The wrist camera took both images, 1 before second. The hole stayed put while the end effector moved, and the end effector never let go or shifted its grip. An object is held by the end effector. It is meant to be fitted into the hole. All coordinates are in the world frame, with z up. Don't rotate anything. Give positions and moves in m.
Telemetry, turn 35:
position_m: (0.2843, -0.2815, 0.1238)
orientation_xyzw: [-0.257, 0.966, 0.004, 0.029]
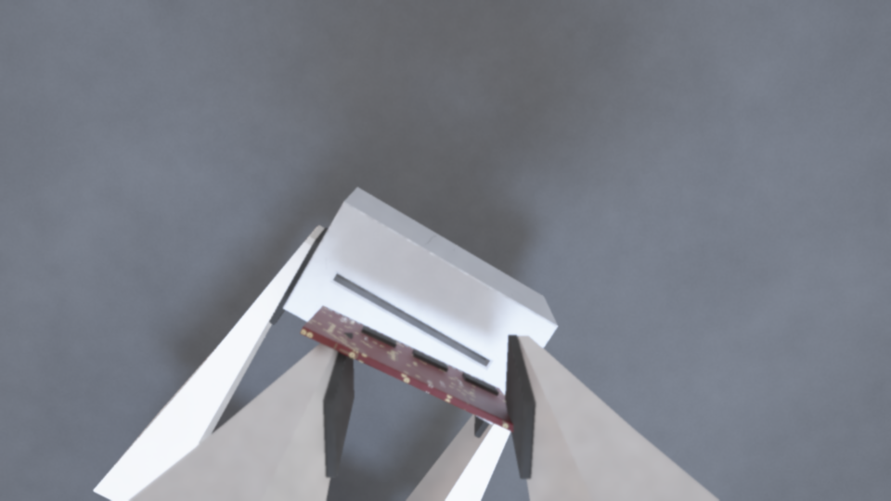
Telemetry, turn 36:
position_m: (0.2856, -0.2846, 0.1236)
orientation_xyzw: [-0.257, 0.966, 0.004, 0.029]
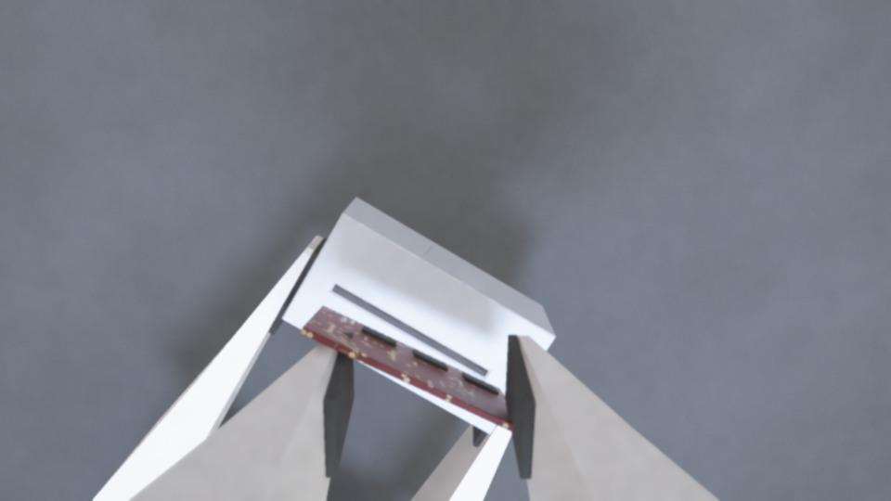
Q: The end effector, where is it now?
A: (0.2856, -0.2846, 0.1236)

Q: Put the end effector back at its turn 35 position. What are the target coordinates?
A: (0.2843, -0.2815, 0.1238)

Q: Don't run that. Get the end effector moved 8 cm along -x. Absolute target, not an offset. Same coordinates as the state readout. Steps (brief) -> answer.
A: Now at (0.2856, -0.2846, 0.1236)
Move by (-0.0800, 0.0000, 0.0000)
x: 0.2856 - 0.0800 = 0.2056
y: -0.2846 + 0.0000 = -0.2846
z: 0.1236 + 0.0000 = 0.1236
Answer: (0.2056, -0.2846, 0.1236)
